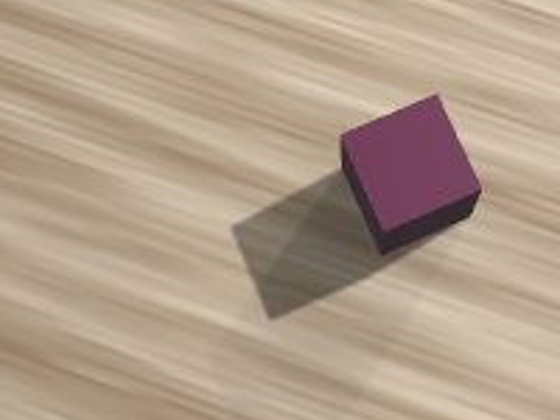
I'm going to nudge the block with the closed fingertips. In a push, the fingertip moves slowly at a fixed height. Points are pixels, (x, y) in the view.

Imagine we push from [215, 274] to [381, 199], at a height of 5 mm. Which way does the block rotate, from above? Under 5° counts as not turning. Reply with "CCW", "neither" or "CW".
neither

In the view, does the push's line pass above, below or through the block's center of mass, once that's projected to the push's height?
Through it

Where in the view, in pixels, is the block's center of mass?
[408, 177]

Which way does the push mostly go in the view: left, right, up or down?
right
